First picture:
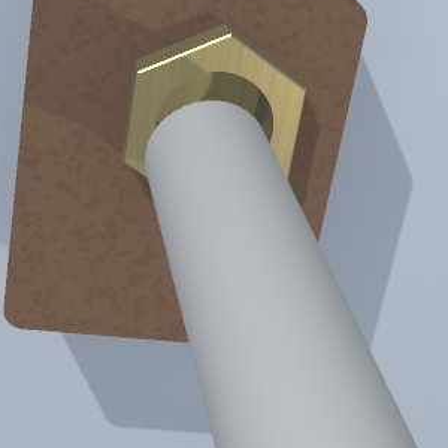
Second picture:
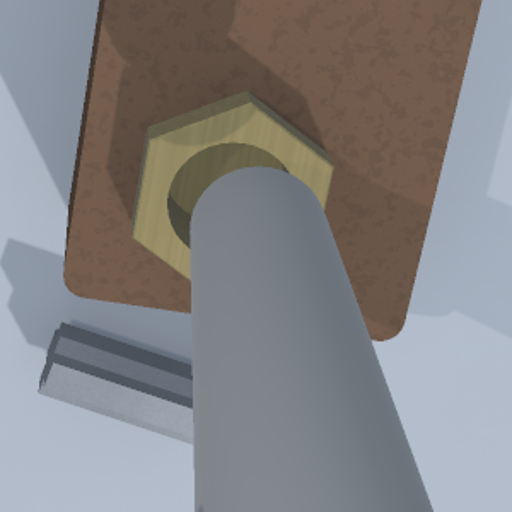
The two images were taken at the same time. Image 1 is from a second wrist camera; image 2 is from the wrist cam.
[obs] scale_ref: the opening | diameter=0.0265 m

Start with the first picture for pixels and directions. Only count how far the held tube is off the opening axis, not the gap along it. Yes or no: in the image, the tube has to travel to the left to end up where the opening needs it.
No
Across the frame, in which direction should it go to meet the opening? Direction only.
right
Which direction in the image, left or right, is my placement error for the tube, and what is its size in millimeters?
Left, 3 mm
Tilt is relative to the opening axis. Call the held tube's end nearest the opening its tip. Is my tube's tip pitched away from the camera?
No.
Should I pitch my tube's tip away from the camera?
Yes.
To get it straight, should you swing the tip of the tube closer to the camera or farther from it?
farther
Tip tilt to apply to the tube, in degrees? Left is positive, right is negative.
-2°
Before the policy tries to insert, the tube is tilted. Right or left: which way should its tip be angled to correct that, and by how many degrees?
Right, 2 degrees
